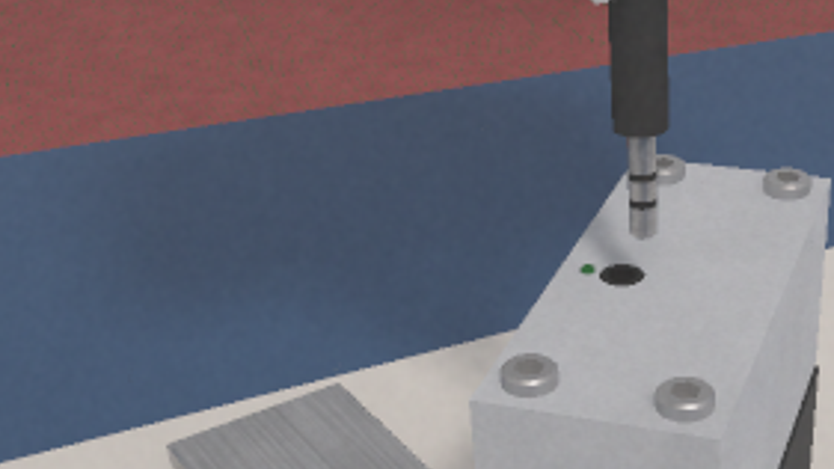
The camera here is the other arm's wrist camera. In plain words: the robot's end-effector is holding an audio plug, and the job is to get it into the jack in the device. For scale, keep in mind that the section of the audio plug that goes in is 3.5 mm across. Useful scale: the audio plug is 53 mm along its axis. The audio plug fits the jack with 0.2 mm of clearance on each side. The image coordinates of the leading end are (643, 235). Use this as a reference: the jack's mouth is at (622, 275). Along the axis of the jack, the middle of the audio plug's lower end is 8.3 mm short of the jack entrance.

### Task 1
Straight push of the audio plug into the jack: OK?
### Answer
Not yet. Shift the audio plug 3 mm to the left and 5 mm further from the camera. Then push it straight in.
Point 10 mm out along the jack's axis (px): (621, 205)
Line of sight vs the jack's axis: 61.7 degrees
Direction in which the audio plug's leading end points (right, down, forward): [0.04, 0.82, 0.57]
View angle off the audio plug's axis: 65.1 degrees
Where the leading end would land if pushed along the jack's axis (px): (644, 293)
